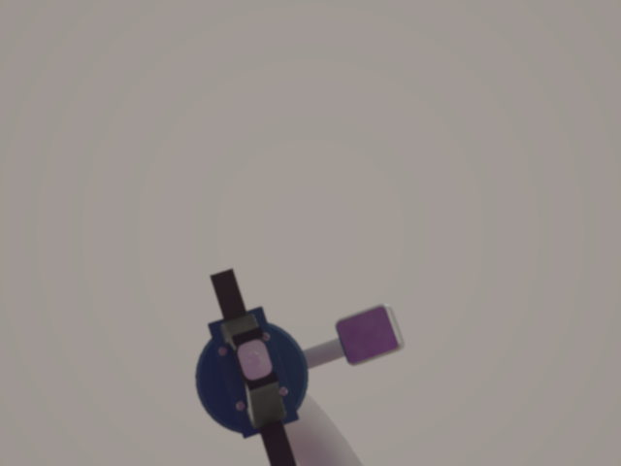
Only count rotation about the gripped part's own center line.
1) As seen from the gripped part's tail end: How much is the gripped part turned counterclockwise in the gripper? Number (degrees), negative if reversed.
0
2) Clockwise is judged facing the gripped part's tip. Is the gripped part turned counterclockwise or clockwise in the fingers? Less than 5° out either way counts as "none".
none
